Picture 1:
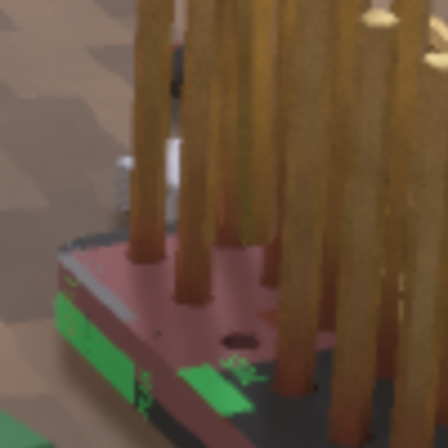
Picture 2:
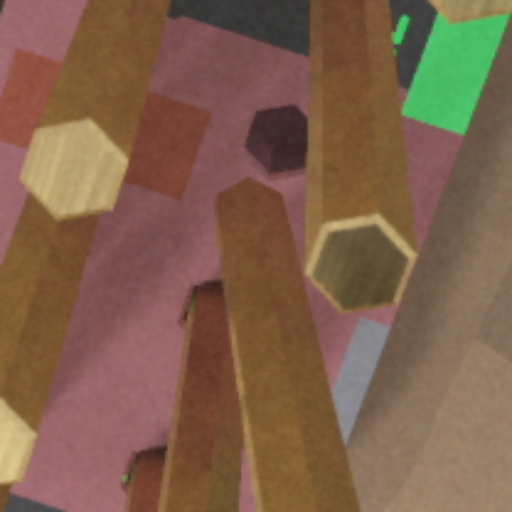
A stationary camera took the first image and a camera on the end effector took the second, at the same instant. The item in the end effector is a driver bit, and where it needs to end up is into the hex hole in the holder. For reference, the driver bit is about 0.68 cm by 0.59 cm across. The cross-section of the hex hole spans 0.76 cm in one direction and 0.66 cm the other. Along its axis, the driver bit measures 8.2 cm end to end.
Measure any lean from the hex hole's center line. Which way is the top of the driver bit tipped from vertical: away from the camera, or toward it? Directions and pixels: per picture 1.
toward

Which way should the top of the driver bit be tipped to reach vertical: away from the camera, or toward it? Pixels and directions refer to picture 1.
away

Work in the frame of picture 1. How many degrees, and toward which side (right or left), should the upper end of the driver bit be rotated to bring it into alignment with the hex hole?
3° to the right

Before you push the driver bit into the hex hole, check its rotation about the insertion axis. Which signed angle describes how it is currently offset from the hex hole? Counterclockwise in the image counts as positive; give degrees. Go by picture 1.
+19°

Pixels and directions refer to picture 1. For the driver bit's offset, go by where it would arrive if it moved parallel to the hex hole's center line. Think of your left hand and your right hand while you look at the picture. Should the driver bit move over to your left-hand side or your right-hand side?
It should move over to the left-hand side.

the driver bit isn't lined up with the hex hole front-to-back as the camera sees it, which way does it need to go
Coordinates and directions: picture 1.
forward, toward the camera

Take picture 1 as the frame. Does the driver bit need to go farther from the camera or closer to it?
Closer to the camera, by 1.8 mm.

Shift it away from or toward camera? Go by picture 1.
Toward
